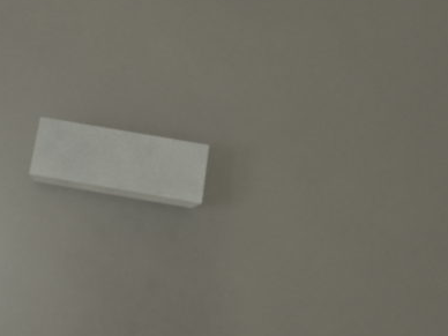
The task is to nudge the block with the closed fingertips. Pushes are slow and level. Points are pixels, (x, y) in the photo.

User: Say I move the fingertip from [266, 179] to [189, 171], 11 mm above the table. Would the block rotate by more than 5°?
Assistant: No.
